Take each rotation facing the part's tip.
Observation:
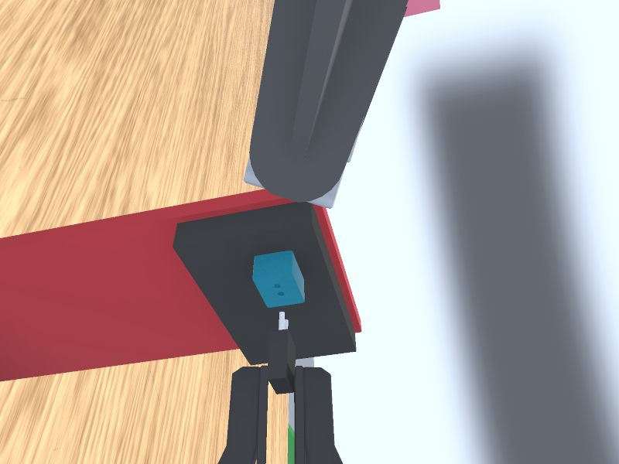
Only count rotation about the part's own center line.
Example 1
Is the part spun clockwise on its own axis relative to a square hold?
Yes

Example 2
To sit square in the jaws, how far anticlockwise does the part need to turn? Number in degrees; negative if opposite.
15

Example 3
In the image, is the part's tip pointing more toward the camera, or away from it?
Away
